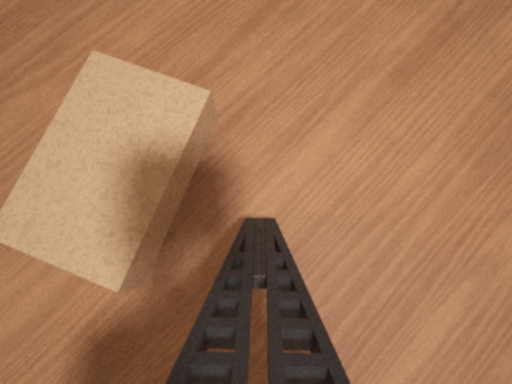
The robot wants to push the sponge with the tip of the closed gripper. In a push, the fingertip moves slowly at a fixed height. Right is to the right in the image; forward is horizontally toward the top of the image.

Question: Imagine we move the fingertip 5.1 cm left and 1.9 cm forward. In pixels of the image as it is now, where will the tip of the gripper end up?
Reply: [150, 182]

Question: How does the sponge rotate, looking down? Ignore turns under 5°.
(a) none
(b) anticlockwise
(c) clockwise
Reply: a

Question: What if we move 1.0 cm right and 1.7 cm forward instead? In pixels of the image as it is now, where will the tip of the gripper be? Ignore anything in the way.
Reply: [281, 186]

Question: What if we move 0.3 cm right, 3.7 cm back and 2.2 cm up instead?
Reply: [268, 320]

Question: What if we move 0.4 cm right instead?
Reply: [269, 222]

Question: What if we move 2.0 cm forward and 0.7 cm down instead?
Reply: [259, 183]
